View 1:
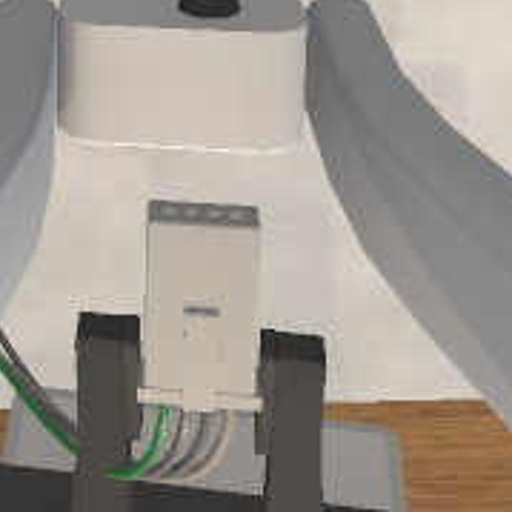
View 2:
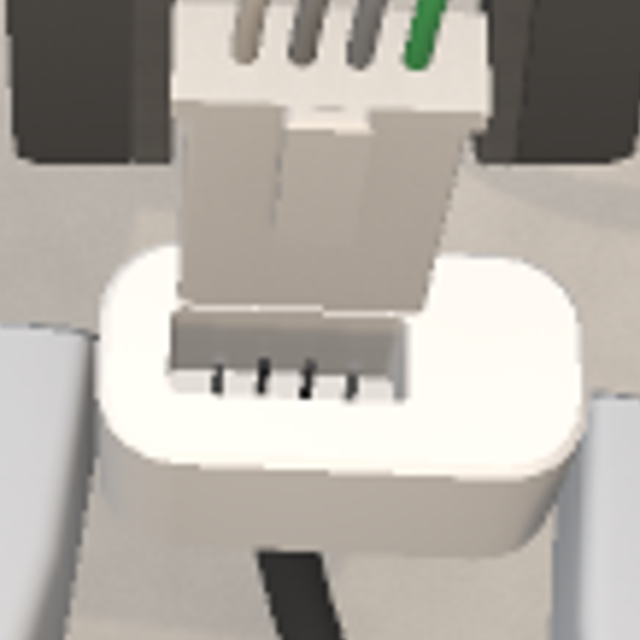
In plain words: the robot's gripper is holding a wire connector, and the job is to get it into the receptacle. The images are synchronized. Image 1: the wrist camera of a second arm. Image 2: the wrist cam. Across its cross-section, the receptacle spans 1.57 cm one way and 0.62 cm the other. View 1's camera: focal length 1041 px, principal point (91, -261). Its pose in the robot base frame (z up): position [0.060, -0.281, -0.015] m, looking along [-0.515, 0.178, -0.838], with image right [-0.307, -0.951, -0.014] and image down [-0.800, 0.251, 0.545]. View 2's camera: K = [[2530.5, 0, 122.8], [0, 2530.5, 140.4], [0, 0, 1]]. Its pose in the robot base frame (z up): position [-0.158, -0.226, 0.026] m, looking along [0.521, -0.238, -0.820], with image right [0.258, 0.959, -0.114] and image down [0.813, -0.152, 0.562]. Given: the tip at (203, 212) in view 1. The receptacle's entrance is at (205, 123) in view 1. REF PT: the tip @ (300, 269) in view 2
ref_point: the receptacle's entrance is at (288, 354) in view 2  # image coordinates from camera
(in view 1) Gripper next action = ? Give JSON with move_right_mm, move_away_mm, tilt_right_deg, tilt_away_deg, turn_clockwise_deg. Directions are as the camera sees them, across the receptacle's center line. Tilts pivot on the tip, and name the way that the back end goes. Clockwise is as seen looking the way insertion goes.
{"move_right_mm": 0.0, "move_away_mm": 0.0, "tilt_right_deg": 0, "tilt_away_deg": 0, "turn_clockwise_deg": 0}
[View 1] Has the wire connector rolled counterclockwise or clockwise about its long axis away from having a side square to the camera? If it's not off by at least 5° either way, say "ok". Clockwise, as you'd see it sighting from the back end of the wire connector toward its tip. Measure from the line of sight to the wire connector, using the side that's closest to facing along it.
ok
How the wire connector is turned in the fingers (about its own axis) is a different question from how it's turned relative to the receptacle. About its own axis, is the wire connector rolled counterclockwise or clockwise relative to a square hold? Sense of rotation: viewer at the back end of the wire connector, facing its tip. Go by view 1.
Clockwise
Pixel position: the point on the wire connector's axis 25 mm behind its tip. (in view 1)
(198, 385)
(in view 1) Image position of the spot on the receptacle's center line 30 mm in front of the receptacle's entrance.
(199, 333)
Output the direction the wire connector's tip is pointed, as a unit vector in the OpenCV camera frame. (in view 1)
[0.01, -0.99, -0.11]
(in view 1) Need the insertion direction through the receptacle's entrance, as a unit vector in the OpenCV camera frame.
[0.01, -0.99, -0.11]
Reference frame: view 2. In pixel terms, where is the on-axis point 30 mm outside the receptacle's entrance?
(320, 132)
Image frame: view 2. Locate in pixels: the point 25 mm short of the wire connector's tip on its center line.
(329, 63)
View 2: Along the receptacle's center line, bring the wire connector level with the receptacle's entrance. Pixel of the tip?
(288, 354)
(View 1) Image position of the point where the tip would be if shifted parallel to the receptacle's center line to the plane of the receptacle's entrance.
(205, 123)
